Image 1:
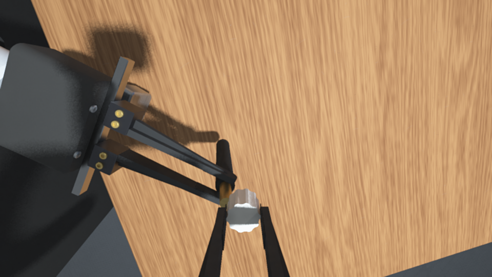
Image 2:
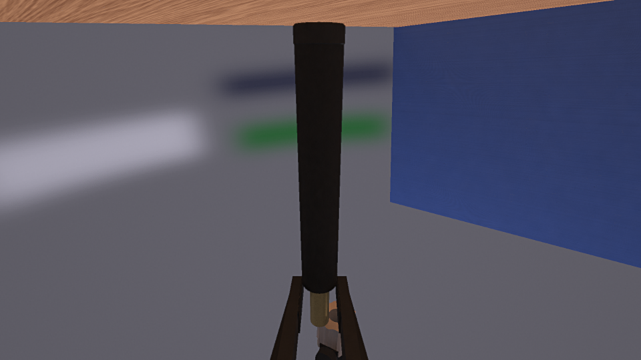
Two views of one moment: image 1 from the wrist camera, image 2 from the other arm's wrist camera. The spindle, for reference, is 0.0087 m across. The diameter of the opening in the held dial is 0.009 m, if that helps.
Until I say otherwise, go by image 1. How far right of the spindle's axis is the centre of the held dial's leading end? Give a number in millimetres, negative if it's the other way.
11.1
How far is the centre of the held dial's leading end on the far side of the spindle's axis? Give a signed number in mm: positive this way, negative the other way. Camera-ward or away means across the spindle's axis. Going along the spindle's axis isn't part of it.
-3.4
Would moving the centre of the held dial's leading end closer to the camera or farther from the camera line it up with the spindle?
farther
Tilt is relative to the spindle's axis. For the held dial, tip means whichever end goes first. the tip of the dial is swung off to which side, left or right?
right
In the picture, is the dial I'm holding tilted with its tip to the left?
No
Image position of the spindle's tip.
(226, 203)
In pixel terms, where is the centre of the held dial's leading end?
(243, 202)
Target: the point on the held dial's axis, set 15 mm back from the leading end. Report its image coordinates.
(243, 216)
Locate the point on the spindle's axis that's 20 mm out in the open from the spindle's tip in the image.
(227, 223)
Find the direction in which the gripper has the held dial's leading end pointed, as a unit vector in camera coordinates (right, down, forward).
[-0.02, -0.29, 0.96]
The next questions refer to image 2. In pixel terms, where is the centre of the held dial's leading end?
(337, 315)
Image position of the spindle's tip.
(319, 318)
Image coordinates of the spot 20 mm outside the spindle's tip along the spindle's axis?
(319, 347)
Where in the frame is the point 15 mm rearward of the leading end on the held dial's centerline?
(335, 338)
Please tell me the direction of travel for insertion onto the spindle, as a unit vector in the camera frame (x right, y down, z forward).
[0.00, -0.91, -0.41]
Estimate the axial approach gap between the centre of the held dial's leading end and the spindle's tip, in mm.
6.4 mm
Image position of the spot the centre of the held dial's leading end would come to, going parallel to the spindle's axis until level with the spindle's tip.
(337, 305)
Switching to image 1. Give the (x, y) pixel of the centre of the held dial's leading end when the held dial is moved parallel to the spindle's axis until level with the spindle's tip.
(242, 196)
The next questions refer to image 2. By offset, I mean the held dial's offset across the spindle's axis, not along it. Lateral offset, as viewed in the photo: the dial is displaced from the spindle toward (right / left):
Right
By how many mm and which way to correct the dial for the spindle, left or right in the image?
8.5 mm left
